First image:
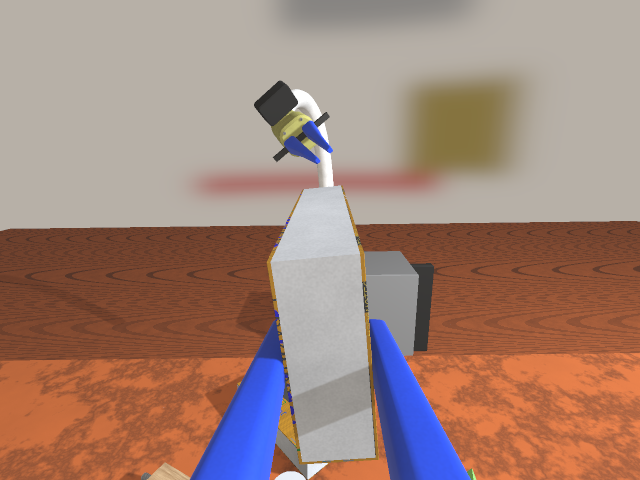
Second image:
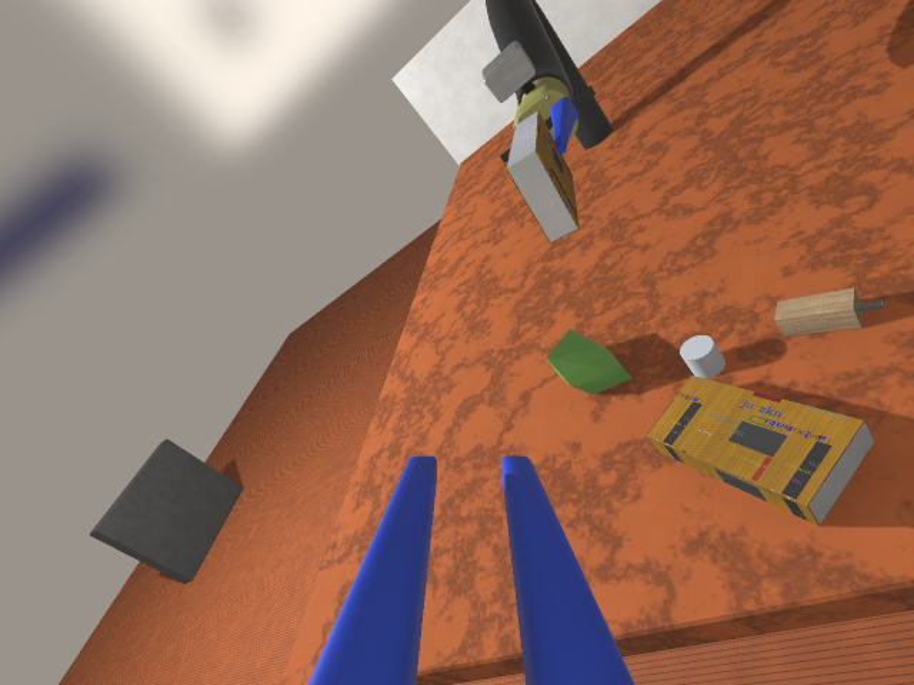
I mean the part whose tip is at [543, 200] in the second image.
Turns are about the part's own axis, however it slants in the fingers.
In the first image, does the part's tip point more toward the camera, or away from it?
away
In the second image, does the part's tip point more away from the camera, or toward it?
toward
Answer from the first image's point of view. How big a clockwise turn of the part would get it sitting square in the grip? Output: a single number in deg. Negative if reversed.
5
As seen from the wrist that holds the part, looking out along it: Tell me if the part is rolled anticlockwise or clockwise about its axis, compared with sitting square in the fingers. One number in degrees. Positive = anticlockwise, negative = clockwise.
5
